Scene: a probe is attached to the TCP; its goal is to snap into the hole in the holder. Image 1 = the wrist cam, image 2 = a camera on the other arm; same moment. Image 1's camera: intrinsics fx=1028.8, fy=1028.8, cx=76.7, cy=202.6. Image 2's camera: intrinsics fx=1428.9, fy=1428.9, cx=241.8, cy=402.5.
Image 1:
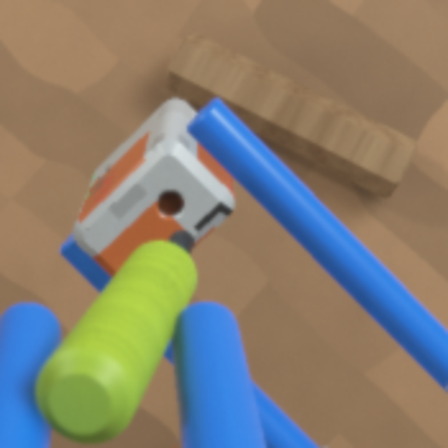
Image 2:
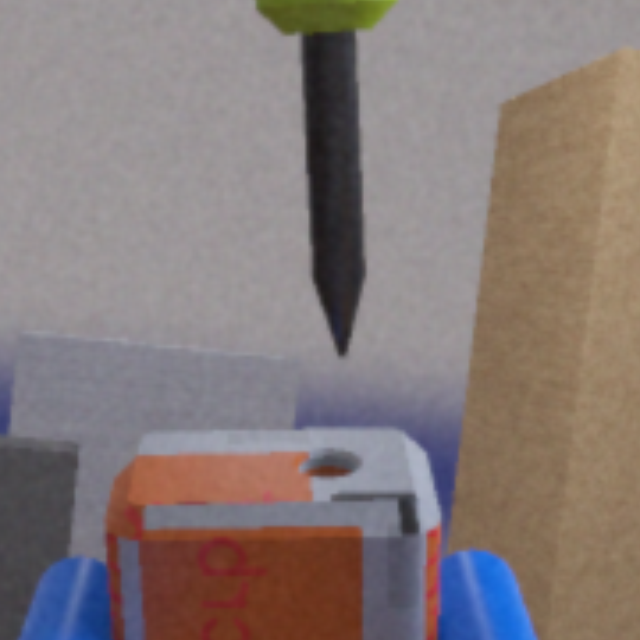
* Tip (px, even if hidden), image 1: (187, 233)
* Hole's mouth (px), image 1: (170, 204)
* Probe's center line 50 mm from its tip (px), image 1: (129, 325)
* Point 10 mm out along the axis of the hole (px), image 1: (168, 221)
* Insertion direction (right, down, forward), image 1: [0.12, -0.29, 0.95]
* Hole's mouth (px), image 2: (327, 462)
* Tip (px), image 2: (342, 356)
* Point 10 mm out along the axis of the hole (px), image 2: (326, 352)
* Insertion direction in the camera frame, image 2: [0.03, 0.92, 0.38]
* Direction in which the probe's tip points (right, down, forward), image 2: [0.06, 0.97, 0.24]
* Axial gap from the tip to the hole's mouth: 11.0 mm
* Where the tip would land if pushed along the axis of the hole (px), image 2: (343, 481)
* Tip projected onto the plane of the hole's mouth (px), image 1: (188, 213)

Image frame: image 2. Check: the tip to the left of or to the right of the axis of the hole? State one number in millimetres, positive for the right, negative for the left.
+1.3

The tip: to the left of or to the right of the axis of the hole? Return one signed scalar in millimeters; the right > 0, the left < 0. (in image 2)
+1.3

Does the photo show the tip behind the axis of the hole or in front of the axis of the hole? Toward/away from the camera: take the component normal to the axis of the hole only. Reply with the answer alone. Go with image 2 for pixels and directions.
In front

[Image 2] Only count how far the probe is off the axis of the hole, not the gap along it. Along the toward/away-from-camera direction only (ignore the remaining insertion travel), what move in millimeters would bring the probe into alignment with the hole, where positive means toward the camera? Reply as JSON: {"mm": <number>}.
{"mm": -3.6}

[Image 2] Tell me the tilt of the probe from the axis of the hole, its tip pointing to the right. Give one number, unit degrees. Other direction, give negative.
+2.2

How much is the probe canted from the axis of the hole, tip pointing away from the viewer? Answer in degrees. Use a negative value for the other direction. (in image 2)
-8.6

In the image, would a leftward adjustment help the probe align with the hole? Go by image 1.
Yes
